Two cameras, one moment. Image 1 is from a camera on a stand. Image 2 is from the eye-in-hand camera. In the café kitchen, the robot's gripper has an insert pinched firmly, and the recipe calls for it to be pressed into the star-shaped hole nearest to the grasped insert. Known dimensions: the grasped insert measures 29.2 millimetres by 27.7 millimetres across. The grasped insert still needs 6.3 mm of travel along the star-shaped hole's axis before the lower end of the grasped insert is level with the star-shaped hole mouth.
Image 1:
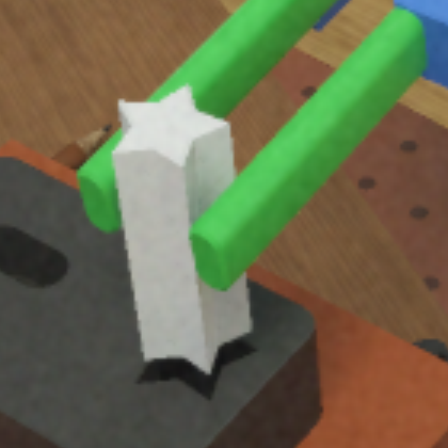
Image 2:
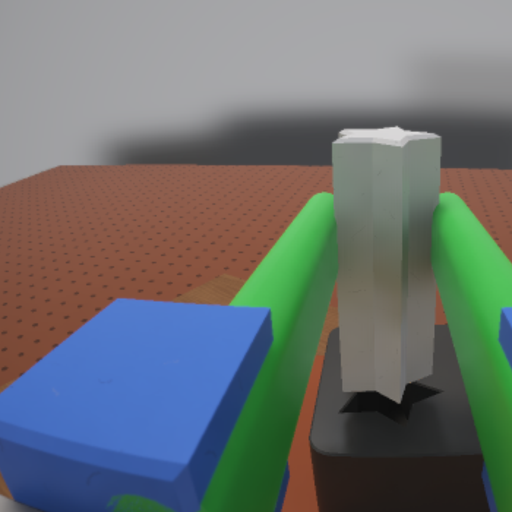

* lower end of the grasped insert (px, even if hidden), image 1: [194, 335]
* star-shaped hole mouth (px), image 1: [192, 350]
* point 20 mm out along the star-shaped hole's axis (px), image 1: [185, 299]
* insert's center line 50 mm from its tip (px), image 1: [176, 201]
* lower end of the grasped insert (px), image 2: [383, 377]
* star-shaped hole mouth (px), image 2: [387, 391]
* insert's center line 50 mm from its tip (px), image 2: [383, 231]
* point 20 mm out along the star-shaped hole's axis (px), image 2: [387, 341]
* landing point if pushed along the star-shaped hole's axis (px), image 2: [383, 392]
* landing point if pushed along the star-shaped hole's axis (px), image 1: [196, 350]
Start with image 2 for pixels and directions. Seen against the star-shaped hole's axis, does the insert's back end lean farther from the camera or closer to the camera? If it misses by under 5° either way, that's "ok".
ok
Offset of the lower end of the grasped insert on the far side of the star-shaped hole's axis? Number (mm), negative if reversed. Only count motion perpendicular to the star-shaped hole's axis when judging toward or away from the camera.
-0.4
